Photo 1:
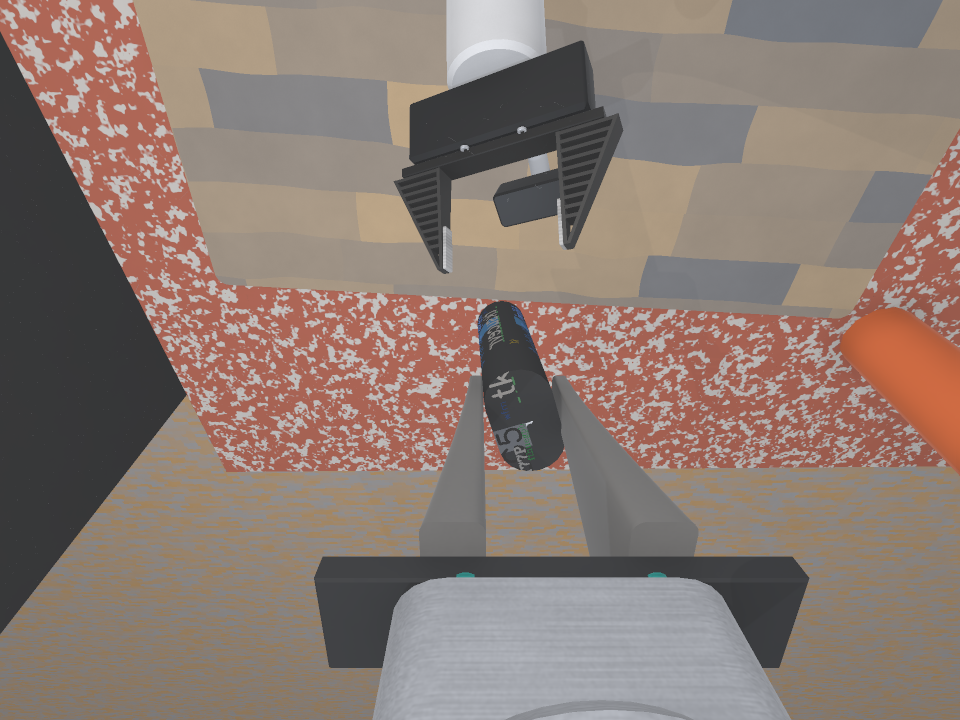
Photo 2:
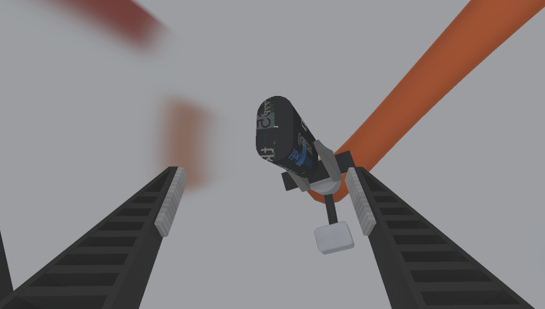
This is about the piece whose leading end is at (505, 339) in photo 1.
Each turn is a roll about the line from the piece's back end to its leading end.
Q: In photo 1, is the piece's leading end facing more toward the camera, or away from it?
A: away
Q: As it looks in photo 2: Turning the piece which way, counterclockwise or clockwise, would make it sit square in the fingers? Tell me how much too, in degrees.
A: counterclockwise, 17°
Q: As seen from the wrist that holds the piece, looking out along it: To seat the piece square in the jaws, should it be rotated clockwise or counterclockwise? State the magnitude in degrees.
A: clockwise, 17°
